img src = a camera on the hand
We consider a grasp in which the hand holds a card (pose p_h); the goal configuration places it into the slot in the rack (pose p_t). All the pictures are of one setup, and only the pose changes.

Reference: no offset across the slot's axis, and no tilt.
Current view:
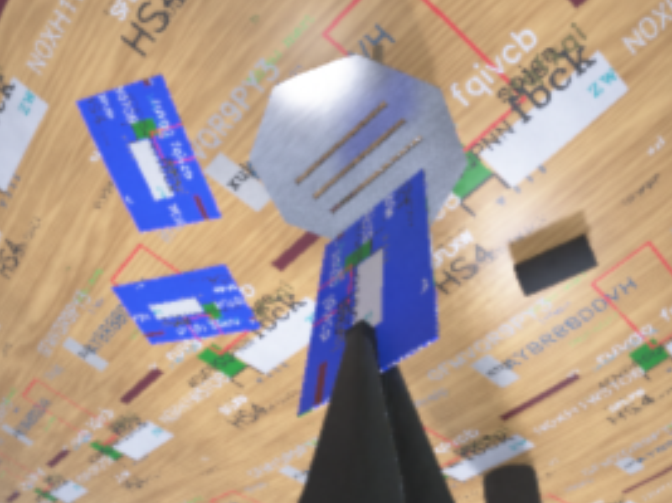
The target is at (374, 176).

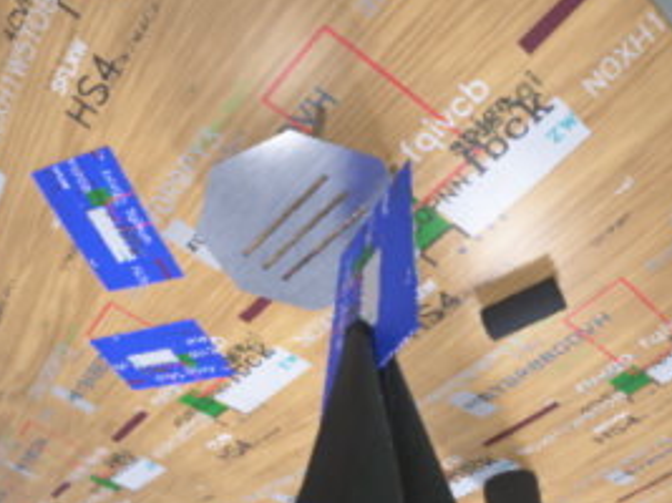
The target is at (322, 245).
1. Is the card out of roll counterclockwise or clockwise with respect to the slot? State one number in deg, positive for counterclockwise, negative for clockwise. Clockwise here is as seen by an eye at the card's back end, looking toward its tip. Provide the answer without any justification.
13

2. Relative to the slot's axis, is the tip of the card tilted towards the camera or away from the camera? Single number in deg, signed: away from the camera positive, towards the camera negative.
1

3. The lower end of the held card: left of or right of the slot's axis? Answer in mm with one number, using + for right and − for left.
20.1

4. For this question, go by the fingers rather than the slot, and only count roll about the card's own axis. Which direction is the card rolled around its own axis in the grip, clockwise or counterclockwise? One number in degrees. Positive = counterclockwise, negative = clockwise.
16

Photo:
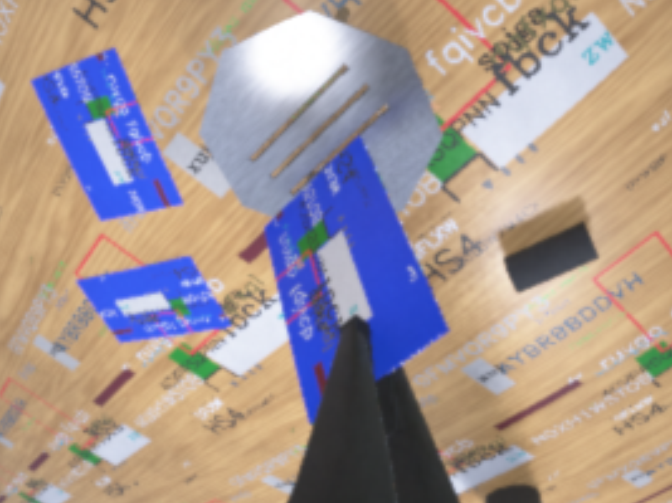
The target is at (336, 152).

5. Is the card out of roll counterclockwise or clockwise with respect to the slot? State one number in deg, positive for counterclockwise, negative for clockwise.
-1

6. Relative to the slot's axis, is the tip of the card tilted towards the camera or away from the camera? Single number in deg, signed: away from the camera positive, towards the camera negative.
-6

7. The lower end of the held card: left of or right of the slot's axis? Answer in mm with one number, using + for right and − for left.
-7.0

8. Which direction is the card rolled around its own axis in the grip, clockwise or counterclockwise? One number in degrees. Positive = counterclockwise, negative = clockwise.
1
